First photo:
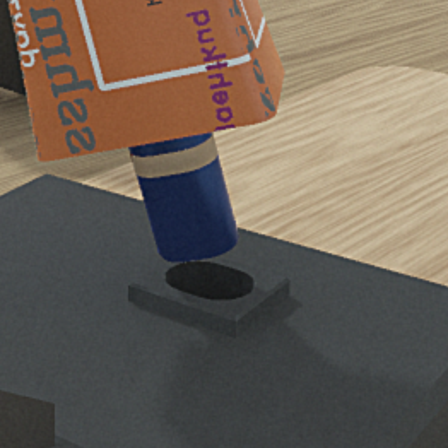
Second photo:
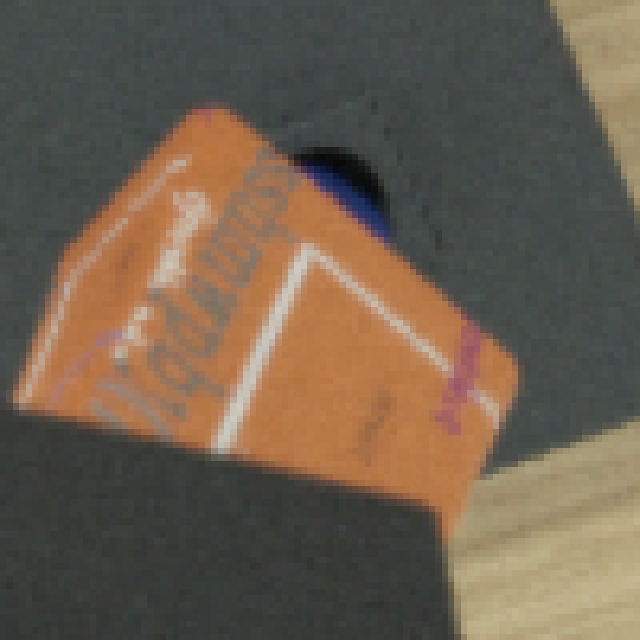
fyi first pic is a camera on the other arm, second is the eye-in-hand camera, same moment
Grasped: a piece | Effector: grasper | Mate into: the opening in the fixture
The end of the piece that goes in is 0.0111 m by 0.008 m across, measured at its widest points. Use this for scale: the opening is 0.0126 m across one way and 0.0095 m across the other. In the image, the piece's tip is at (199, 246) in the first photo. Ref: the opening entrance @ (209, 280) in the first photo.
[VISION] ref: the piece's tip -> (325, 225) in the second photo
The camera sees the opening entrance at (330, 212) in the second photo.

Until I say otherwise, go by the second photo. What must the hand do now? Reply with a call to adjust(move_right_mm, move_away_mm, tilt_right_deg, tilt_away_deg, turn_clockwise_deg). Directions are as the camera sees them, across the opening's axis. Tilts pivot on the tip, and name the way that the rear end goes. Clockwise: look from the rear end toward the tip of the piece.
adjust(0.6, 1.4, 11, 9, 25)
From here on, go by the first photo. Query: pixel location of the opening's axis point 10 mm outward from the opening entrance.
(210, 211)
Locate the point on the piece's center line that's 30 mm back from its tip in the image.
(141, 35)
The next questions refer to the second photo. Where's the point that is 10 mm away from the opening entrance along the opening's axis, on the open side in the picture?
(340, 273)
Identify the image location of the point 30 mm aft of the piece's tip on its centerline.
(261, 390)
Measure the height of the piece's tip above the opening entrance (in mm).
5 mm
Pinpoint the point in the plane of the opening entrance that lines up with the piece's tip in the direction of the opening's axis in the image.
(321, 198)
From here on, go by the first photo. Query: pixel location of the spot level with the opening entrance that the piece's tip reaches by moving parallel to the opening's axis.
(199, 277)
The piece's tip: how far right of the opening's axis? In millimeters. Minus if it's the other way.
-1
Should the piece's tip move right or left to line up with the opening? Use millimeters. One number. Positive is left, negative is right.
-1
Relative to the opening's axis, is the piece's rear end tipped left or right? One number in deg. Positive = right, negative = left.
-14
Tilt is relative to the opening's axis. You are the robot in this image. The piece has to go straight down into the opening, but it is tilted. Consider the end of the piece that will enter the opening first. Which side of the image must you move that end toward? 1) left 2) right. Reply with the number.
1
